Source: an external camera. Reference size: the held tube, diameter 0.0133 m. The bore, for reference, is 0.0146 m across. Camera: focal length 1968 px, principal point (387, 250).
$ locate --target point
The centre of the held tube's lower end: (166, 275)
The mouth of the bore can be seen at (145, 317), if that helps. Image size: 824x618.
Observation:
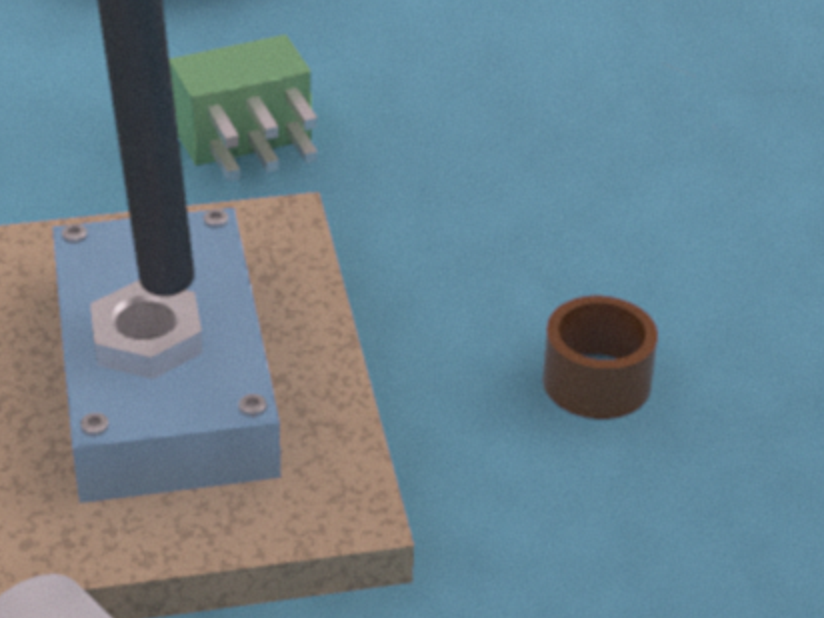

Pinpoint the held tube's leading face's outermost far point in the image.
(164, 255)

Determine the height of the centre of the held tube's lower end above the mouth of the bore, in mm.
13 mm

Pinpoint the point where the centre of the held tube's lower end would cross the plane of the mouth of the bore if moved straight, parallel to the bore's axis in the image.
(170, 318)

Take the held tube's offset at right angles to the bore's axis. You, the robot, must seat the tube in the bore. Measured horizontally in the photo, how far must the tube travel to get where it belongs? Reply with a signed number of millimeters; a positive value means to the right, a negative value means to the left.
-6 mm

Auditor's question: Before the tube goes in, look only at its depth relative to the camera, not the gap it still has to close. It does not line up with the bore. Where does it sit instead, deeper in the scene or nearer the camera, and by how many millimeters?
Nearer the camera, 1 mm

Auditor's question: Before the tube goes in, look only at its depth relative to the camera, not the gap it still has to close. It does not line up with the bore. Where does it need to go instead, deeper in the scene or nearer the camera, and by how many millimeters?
Deeper in the scene, 1 mm

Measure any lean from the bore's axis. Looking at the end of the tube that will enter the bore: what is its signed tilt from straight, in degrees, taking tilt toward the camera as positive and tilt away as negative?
-8°
